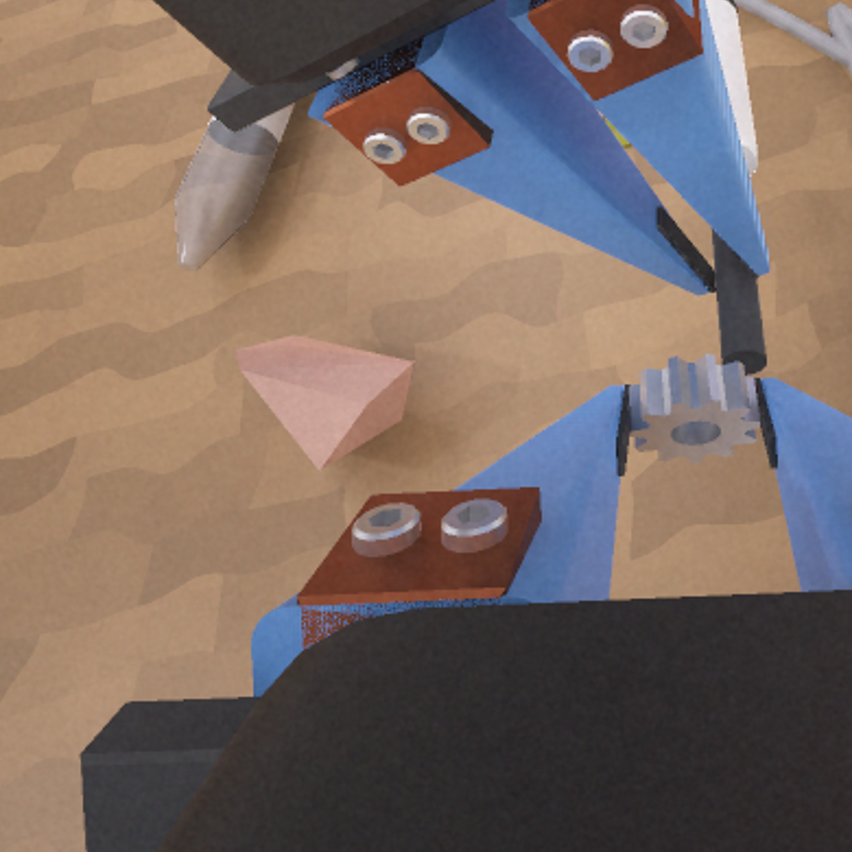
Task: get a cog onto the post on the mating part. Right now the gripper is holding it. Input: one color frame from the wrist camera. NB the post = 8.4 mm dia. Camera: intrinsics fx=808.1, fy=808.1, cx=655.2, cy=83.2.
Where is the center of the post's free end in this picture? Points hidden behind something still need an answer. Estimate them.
(744, 363)
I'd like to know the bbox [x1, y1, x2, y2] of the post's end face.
[721, 350, 767, 375]
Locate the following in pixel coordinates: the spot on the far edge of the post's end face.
(744, 375)
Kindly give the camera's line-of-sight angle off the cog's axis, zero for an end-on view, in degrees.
62
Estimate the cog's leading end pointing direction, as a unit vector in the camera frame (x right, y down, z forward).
[-0.06, -0.65, 0.75]
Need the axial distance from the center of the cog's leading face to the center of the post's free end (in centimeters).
0.62
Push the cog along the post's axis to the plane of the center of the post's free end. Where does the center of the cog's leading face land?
(690, 357)
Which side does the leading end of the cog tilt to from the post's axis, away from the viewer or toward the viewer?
toward
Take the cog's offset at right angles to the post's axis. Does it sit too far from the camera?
No.
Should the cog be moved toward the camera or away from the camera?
away from the camera
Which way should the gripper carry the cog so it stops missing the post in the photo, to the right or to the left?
It should carry it to the right.
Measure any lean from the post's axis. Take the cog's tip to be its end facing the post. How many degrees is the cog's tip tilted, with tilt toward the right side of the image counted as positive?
-3°
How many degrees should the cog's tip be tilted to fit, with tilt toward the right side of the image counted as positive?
3°
